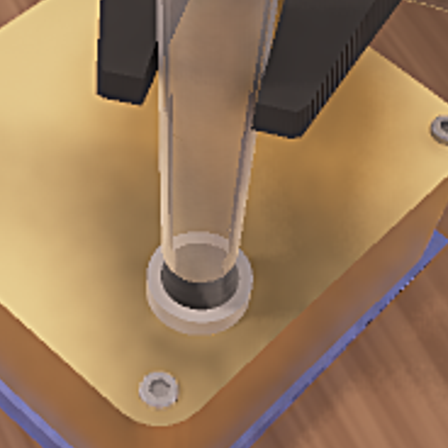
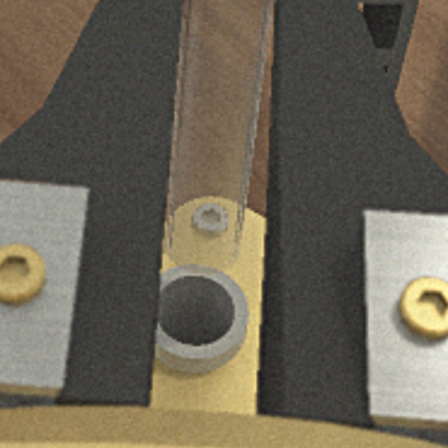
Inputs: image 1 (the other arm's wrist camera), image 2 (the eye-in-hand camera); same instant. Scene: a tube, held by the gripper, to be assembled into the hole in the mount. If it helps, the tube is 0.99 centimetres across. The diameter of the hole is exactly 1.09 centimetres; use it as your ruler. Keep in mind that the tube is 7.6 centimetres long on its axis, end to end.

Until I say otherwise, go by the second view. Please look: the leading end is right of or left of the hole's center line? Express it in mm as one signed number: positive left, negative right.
-0.1
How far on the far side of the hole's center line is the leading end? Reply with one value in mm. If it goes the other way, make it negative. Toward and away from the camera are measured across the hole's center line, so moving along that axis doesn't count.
2.7
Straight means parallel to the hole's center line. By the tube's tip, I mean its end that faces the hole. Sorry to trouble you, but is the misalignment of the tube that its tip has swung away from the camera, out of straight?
No
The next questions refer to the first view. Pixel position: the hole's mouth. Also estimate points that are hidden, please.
[200, 276]
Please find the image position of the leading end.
[200, 246]
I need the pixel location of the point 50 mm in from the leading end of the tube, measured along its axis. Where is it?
[215, 25]
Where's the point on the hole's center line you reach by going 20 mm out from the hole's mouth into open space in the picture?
[211, 192]
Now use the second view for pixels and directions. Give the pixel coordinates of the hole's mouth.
[195, 309]
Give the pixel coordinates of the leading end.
[202, 246]
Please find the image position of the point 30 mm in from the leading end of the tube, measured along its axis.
[221, 63]
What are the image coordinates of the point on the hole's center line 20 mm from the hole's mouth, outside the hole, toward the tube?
[204, 225]
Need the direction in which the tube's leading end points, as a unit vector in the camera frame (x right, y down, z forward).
[-0.05, 0.80, 0.60]
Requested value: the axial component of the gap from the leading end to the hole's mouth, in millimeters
11.4 mm
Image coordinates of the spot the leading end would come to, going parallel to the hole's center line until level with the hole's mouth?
[197, 293]
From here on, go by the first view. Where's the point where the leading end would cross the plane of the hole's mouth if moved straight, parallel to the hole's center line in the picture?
[194, 291]
